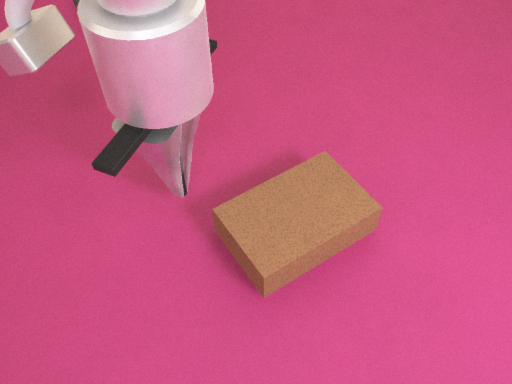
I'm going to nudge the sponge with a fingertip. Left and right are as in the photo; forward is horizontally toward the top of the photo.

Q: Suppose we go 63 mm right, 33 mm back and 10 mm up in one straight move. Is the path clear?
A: No
